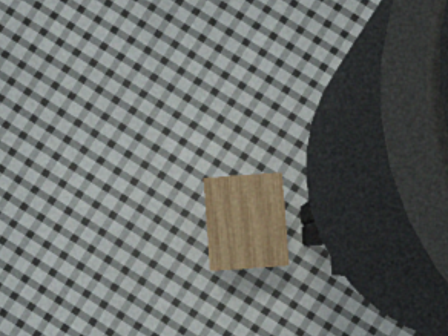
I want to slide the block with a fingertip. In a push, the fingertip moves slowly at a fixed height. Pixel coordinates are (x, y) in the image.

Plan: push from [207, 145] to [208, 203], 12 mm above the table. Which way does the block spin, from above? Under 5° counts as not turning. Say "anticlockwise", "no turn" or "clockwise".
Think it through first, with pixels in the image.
In the image, it goes mostly down.
The center of mass is at [241, 226].
The push's line passes left of the center of mass.
Pushing down, left of the center of mass, turns it counterclockwise.
Answer: anticlockwise
